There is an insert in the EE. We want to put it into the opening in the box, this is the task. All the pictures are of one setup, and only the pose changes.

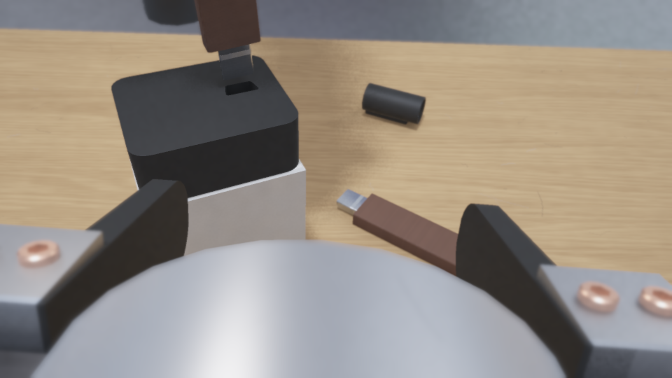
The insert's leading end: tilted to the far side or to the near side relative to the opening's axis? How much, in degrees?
1 degree to the far side
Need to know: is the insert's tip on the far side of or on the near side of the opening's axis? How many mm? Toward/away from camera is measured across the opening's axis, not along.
4.2 mm to the far side

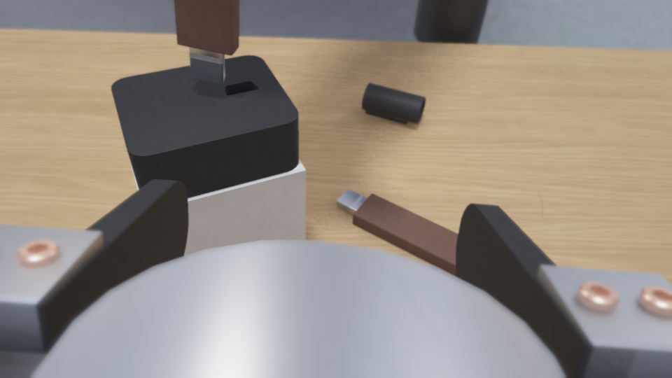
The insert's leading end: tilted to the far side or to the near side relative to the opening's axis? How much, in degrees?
1 degree to the near side
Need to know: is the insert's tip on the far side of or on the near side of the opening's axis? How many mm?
2.7 mm to the near side

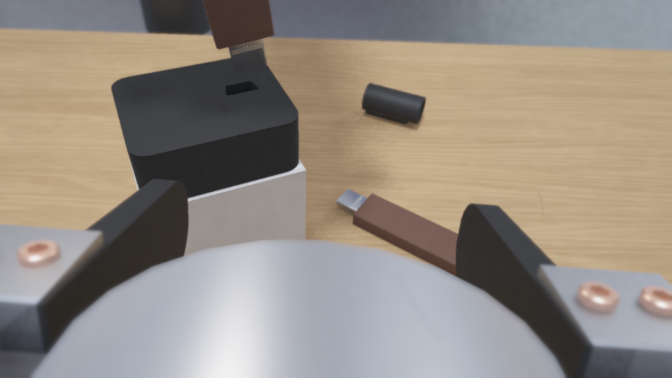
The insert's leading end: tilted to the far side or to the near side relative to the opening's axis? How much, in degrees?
11 degrees to the far side
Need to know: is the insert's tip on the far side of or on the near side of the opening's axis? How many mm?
4.0 mm to the near side

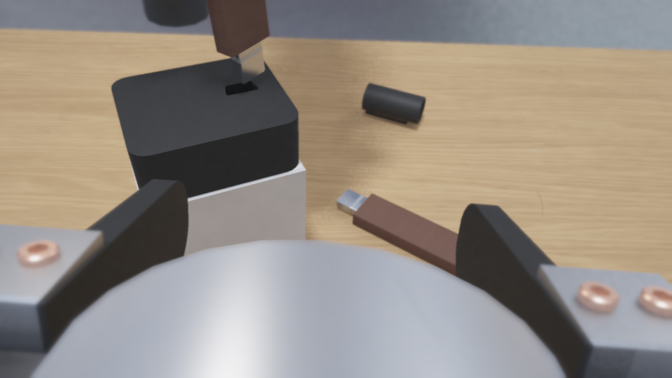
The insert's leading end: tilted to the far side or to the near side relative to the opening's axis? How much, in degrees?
1 degree to the near side
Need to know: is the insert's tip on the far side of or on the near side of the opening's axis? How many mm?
1.0 mm to the far side

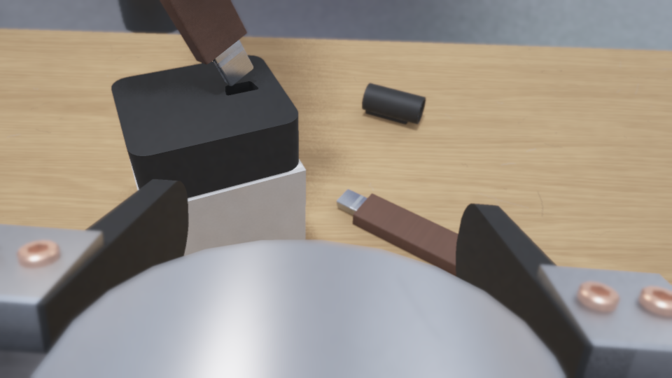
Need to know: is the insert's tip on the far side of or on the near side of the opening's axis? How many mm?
1.6 mm to the far side

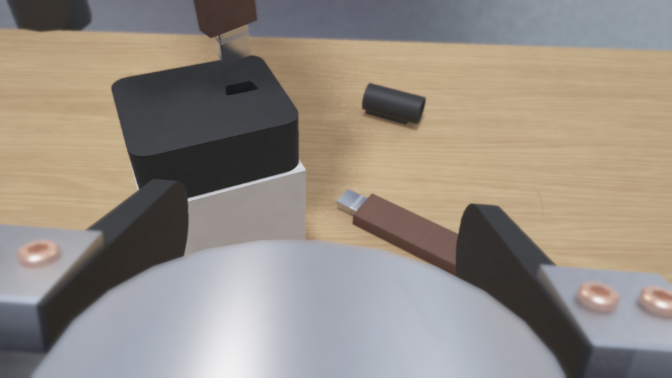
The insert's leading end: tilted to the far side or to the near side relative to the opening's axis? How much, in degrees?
1 degree to the far side
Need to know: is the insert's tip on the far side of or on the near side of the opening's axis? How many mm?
4.8 mm to the far side

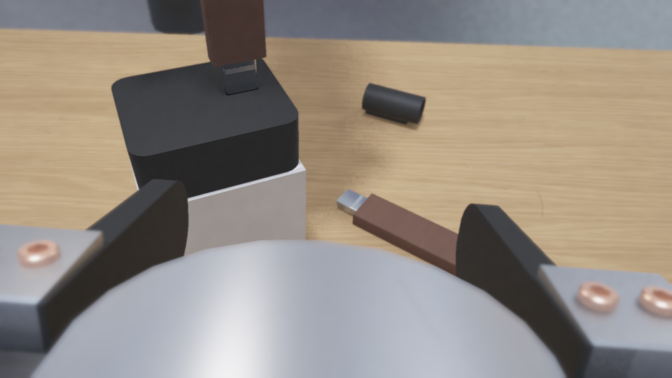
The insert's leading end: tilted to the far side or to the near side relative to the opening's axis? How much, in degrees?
0 degrees
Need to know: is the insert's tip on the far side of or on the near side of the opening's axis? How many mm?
0.0 mm

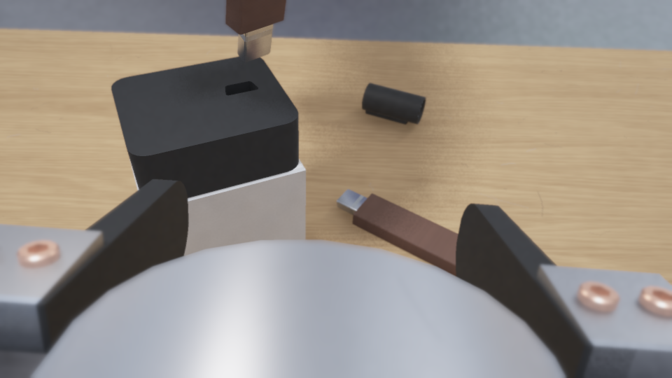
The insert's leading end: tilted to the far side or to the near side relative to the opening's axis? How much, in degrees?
5 degrees to the far side
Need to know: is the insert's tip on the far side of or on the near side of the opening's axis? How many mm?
1.9 mm to the near side
